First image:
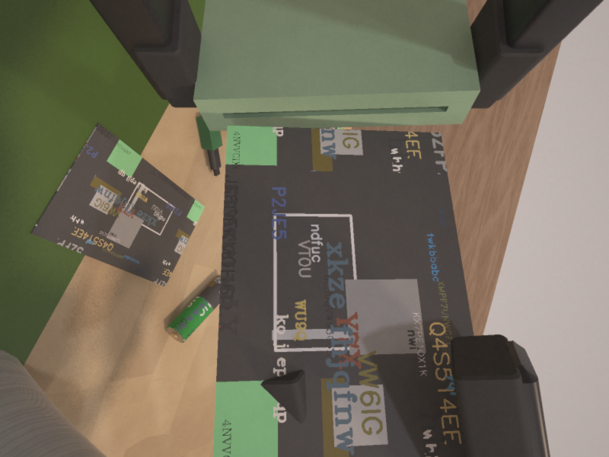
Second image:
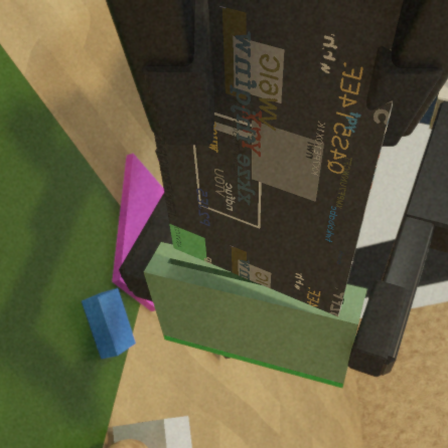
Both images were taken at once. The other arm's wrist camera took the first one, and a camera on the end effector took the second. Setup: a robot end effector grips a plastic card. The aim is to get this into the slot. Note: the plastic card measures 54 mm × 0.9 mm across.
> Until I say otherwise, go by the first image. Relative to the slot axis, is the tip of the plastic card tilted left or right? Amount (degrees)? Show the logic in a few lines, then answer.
Tip at [336, 129]
50 mm back along its center line: [349, 336]
If it were straight, that would be at [340, 336]
The difference has a component of 9.4 px right
At about 4.81 px/mm, that's 9.4 / 4.81 = 2.0 mm
Its tail end leans asin(2.0 / 50) = 2° that way, so its tip points left
=> 2° left

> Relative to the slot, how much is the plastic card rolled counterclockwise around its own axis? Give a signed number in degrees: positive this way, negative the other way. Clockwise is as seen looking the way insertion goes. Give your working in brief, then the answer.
Across its tip, its midline runs from [233, 126] to [434, 133]
Matched to the slot, that would run from [235, 135] to [440, 123]
So it's rolled about 10° clockwise
=> -10

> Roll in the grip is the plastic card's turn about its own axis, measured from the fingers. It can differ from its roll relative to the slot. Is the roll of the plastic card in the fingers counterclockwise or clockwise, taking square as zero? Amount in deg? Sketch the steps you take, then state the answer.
Across its tip, its midline runs from [233, 126] to [434, 133]
Square in the fingers, that would run from [247, 151] to [444, 102]
So it's rolled about 28° clockwise
=> 28° clockwise

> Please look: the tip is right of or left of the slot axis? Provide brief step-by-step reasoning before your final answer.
Tip at [336, 129], slot at [333, 112]
Gap along the axis ≈ 3.3 mm
Pushed straight in, it lands at [336, 118]
Its miss has a component of 3.2 px right
Scale that way ≈ 4.01 px/mm
Offset = 3.2 / 4.01 = 0.8 mm
=> right

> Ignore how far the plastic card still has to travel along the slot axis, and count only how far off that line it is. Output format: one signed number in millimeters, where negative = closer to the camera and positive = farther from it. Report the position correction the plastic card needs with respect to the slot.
-2.5
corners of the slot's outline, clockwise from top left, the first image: [222, 113], [448, 106], [445, 111], [225, 118]
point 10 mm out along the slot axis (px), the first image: [333, 148]
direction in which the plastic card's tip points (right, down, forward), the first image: [-0.03, -0.95, 0.33]
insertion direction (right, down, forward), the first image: [0.01, -0.95, 0.32]
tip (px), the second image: [252, 280]
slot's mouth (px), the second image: [252, 280]
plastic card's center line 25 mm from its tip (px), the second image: [253, 218]
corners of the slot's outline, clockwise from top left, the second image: [170, 258], [343, 298], [342, 304], [167, 263]
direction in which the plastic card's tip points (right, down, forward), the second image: [0.00, 0.59, 0.81]
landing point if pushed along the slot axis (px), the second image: [252, 287]

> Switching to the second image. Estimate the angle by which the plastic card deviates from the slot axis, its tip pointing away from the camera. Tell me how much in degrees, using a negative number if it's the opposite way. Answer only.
1
